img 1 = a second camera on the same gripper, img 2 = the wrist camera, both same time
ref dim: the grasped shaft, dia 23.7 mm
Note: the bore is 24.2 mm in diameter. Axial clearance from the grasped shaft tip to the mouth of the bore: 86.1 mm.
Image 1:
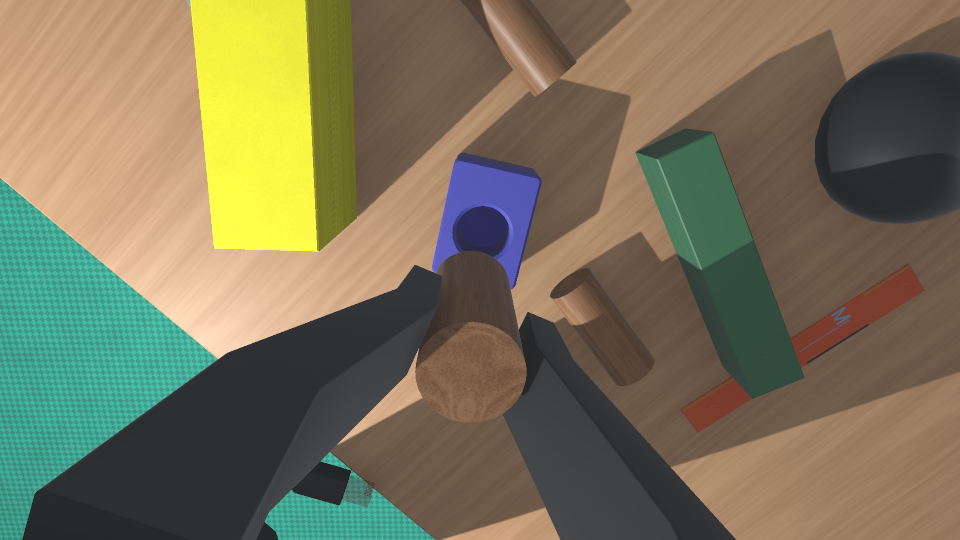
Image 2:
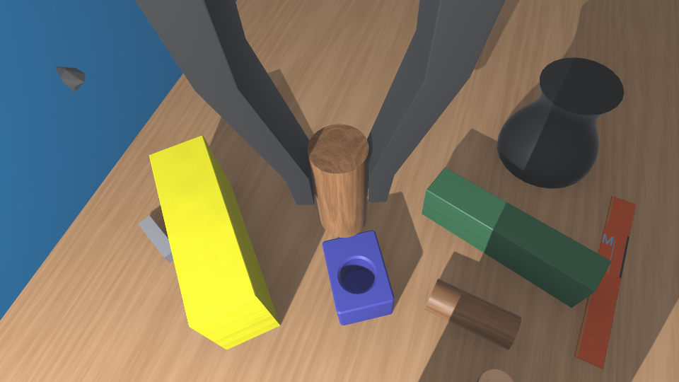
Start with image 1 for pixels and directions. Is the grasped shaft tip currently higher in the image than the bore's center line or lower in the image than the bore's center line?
higher
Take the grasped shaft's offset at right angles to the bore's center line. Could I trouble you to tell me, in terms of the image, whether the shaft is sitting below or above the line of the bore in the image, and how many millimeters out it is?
Above, 1.4 mm
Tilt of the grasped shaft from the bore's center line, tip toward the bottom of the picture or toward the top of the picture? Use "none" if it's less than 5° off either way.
none
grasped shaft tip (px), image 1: (470, 288)
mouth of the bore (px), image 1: (482, 233)
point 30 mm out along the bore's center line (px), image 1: (482, 249)
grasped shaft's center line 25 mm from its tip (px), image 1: (470, 317)
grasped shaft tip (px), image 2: (343, 216)
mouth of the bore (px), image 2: (357, 274)
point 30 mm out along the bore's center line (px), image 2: (355, 257)
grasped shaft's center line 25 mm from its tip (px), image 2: (341, 191)
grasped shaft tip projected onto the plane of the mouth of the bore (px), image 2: (352, 274)
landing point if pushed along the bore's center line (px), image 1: (475, 230)
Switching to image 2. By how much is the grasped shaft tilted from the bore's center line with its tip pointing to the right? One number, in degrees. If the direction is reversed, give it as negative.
-2
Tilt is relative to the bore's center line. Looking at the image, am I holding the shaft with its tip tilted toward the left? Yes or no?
Yes
